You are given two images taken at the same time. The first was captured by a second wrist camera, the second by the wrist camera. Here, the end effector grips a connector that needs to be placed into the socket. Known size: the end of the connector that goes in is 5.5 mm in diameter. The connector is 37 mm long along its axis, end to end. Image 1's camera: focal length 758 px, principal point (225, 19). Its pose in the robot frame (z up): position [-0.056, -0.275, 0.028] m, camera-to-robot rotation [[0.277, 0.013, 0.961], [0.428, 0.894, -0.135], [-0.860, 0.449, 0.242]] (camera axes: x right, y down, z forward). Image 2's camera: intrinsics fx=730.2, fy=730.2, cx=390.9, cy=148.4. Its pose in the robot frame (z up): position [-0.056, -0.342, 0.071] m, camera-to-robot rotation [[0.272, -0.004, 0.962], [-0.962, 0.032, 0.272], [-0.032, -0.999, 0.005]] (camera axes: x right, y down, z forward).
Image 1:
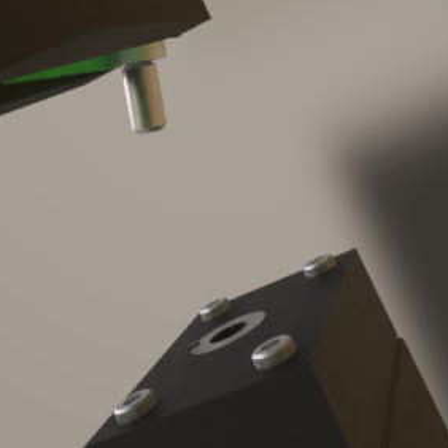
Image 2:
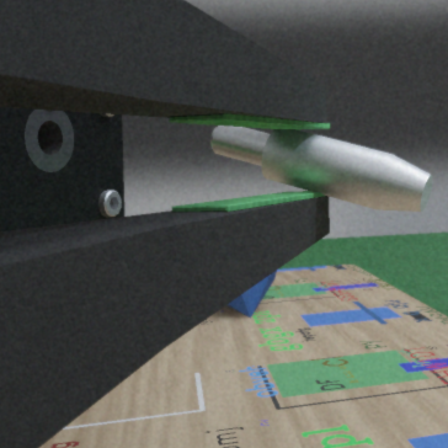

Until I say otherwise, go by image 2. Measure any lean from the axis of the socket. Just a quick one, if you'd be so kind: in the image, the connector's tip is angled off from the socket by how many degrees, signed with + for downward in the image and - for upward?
-16°
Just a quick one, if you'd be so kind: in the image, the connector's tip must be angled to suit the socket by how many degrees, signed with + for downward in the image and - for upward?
+16°
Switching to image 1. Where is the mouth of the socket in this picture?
(228, 332)
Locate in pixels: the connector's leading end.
(150, 131)
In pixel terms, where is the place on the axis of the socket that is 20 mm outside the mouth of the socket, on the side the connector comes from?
(171, 207)
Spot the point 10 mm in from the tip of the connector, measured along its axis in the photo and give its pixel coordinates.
(139, 68)
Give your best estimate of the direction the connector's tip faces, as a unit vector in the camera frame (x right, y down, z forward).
[0.18, 0.98, -0.06]
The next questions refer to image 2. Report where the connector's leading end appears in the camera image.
(216, 136)
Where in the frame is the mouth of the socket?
(50, 138)
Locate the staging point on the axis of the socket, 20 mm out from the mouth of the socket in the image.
(148, 133)
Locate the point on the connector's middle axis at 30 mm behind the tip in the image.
(382, 181)
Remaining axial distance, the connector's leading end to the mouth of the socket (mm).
32 mm
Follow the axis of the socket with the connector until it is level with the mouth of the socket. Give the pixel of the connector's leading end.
(59, 143)
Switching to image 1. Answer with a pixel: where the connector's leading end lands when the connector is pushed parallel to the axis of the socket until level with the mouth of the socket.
(237, 324)
